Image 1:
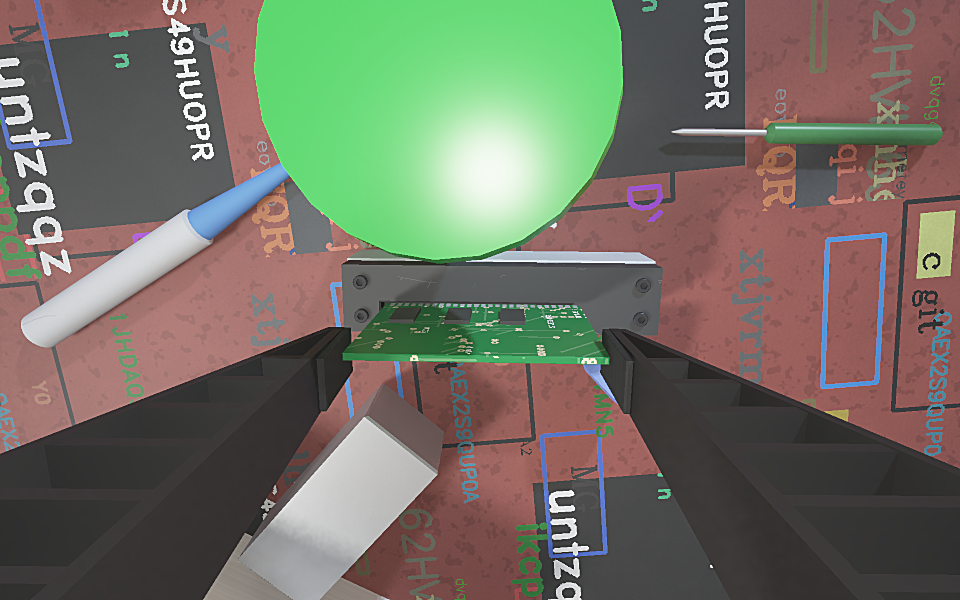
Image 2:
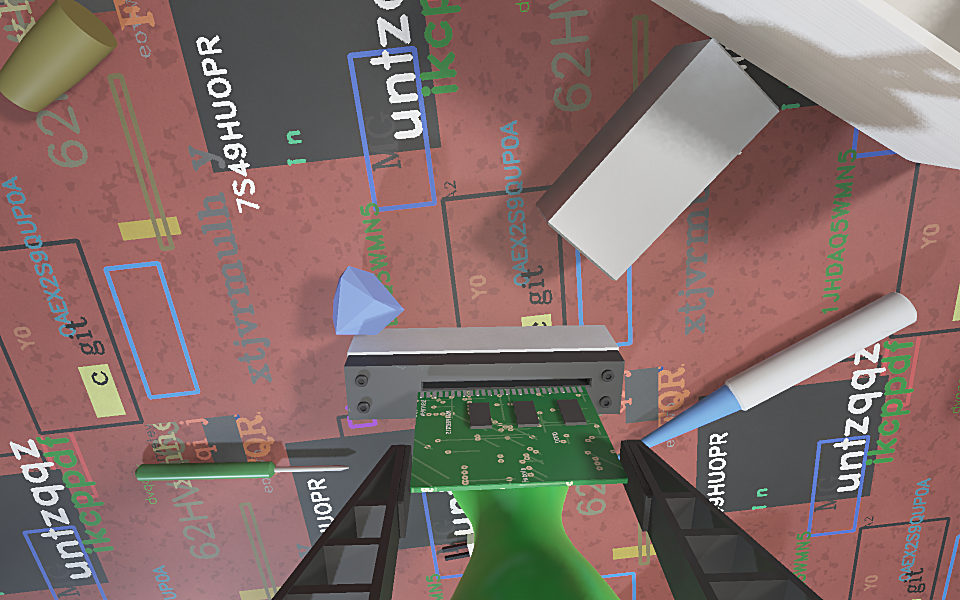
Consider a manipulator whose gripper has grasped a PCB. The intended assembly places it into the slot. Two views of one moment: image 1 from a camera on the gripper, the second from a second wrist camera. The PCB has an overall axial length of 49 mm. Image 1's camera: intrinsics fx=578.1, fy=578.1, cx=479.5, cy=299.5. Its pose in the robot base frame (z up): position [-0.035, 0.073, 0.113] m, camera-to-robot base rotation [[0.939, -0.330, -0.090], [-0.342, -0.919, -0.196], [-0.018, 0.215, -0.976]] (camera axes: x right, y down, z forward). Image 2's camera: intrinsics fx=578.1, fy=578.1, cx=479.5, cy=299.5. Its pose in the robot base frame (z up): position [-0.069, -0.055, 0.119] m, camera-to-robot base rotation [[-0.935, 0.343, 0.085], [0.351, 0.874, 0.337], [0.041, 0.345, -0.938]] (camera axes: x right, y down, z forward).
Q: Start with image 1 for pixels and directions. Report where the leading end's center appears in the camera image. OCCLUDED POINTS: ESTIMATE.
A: x=482, y=306
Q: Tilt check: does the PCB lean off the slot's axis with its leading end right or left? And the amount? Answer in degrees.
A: 1° right
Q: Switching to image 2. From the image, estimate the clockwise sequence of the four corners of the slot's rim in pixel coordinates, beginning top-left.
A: x=422, y=382, x=590, y=379, x=589, y=385, x=422, y=389
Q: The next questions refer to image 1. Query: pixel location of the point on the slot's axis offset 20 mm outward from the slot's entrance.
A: x=474, y=325
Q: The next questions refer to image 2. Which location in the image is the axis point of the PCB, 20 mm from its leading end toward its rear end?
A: x=508, y=423
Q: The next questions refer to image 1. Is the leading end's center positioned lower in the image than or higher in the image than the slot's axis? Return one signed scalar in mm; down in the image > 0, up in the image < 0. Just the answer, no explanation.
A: -1.0
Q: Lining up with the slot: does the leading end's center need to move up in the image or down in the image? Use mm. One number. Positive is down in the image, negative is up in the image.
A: 1.0
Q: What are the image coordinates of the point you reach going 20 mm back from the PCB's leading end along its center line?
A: x=480, y=324
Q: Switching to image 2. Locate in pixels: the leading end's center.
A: x=501, y=390
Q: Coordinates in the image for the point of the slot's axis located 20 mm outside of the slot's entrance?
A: x=512, y=416
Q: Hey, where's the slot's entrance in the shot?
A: x=506, y=384
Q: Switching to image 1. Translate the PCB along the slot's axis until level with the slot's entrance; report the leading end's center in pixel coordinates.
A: x=482, y=304
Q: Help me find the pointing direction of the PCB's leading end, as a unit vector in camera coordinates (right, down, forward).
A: [0.04, -0.21, 0.98]
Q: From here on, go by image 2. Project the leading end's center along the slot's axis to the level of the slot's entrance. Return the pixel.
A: x=501, y=387
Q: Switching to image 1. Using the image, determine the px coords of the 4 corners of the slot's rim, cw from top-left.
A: x=380, y=302, x=572, y=304, x=572, y=313, x=381, y=310
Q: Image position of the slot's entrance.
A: x=476, y=307
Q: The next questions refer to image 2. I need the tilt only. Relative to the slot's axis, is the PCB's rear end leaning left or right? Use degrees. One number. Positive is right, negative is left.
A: 1
